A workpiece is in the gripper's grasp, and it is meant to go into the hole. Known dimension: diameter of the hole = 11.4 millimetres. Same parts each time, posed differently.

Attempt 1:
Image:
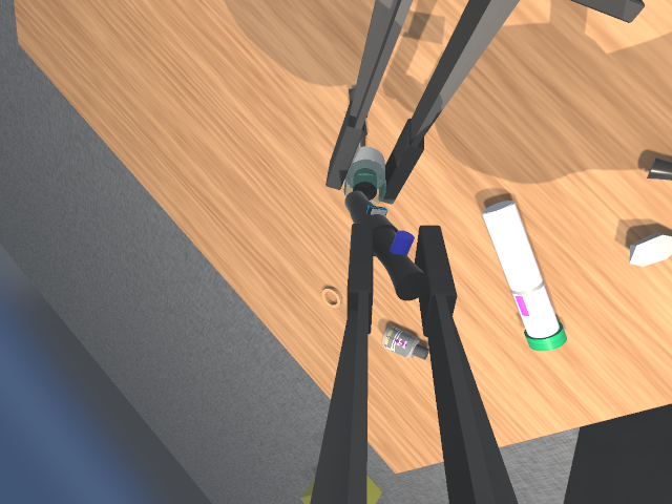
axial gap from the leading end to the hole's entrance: 0.80 cm

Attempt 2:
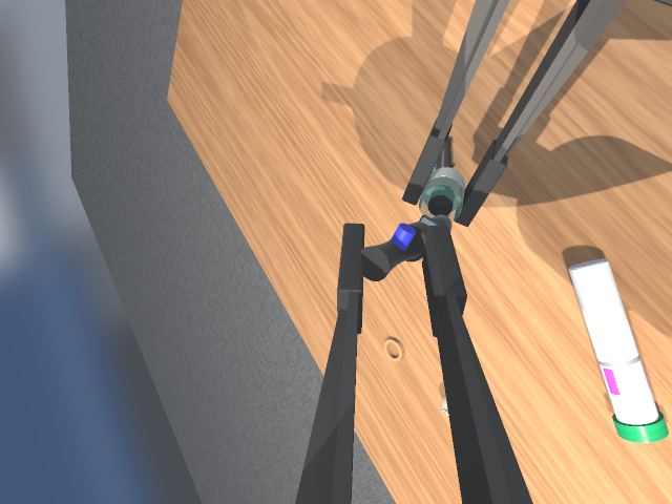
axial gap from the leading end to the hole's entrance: 0.89 cm

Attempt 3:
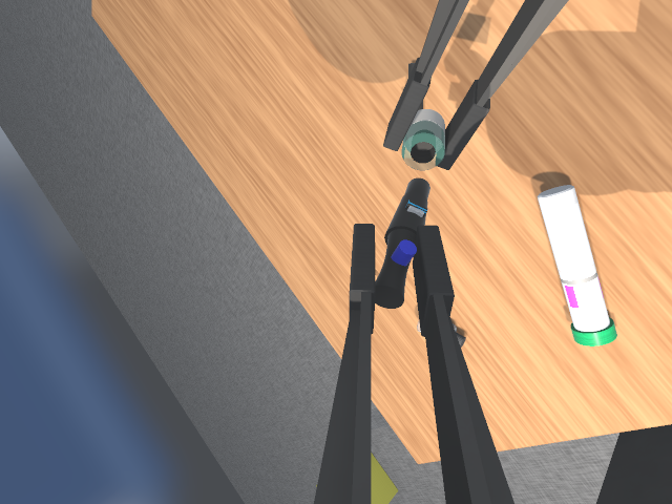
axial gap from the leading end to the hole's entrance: 1.96 cm
